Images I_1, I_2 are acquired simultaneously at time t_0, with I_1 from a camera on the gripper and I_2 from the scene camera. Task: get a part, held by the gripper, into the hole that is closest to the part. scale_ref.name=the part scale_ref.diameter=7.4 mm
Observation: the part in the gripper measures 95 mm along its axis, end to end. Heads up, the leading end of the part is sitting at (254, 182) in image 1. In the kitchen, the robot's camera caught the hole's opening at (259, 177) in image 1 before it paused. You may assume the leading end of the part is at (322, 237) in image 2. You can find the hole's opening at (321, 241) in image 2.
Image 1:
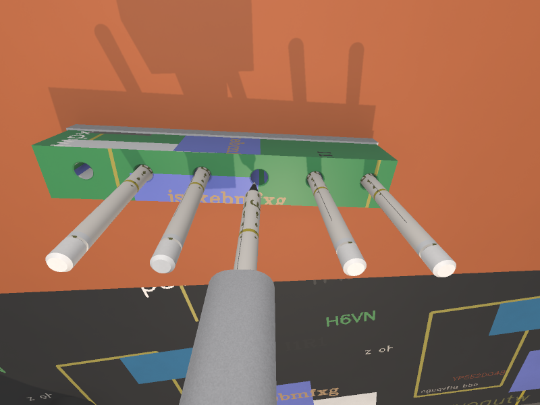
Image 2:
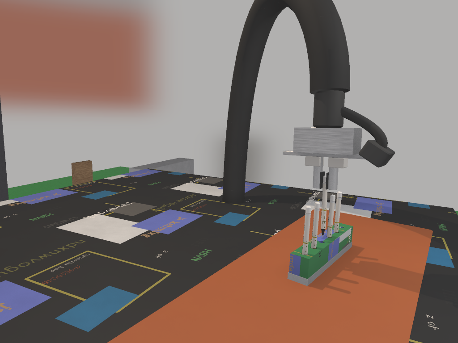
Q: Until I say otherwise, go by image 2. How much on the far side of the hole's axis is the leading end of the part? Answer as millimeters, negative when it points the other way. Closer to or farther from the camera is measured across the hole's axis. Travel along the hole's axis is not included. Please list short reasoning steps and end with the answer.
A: Image 2: leading end at (322, 237), hole at (321, 241)
Image 1: leading end at (254, 182), hole at (259, 177)
Let g be the gap along the axis, d the offset away from image 2's camera, and s the offset to the right in image 2
s ≈ 0.9 mm
In image 2 it looks 6.9 mm out along the axis: 0.94 g + 0.35 d = 6.9
In image 1 it looks -2.5 mm across the axis (right is positive): -0.95 d - 0.3 s = -2.5
Solving: g = 6.5 mm, d = 2.3 mm
So: 2.3

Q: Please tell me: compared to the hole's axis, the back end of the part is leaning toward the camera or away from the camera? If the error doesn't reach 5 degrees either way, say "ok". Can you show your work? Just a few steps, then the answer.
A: If it were straight, the part would be seen about 70° from end-on
It's seen about 73° from end-on
Its back end leans 73 - 70 = 3° away from the camera, so its leading end points toward the camera
So: ok

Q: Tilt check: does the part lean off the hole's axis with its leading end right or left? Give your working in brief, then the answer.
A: Leading end at (322, 237)
50 mm back along its center line: (324, 205)
If it were straight, that would be at (325, 206)
The difference has a component of 1.3 px left
At about 0.68 px/mm, that's 1.3 / 0.68 = 1.9 mm
Its back end leans asin(1.9 / 50) = 2° that way, so its leading end points right
So: right

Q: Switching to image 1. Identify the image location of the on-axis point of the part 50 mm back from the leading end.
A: (247, 249)

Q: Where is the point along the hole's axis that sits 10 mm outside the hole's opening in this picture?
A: (259, 185)

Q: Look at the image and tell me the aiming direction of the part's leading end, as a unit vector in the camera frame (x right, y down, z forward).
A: [0.00, -0.54, 0.84]

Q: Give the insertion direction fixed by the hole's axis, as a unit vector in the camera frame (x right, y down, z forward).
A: [-0.04, -0.49, 0.87]

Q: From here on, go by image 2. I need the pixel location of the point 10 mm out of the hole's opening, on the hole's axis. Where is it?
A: (322, 235)

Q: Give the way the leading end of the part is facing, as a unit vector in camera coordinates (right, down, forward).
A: [-0.01, 0.99, 0.12]

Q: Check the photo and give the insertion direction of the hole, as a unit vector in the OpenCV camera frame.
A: [-0.04, 0.98, 0.18]

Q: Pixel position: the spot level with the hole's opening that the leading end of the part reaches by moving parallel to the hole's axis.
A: (322, 241)

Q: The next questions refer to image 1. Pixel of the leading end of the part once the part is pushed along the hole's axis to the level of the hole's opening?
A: (254, 177)
